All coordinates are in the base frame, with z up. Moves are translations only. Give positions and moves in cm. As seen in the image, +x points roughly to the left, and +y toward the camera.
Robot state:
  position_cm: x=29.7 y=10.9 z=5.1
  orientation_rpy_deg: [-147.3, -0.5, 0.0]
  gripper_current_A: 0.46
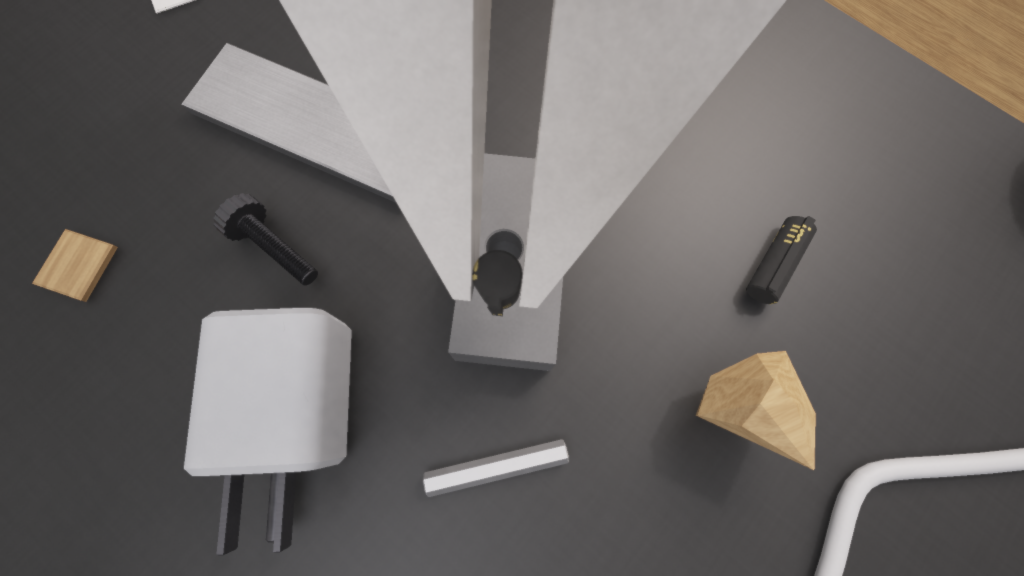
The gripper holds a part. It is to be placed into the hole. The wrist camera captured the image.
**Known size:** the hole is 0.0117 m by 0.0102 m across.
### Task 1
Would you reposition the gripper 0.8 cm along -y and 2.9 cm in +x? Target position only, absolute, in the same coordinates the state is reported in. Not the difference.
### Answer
x=32.6 y=10.1 z=5.1
